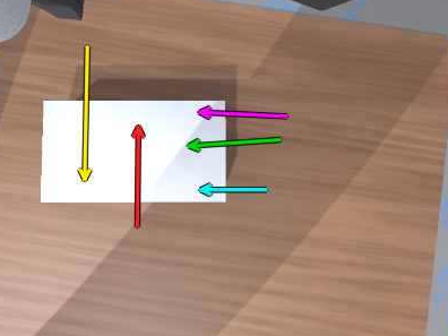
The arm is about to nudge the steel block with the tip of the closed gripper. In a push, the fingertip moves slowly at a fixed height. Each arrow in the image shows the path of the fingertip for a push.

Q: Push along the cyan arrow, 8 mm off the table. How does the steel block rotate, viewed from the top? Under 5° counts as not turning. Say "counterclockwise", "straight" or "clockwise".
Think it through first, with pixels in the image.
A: The push goes from (265, 189) to (201, 189).
In the image, it goes mostly left.
The center of mass is at (139, 150).
The push's line passes below the center of mass.
Pushing left, below the center of mass, turns it clockwise.
Answer: clockwise
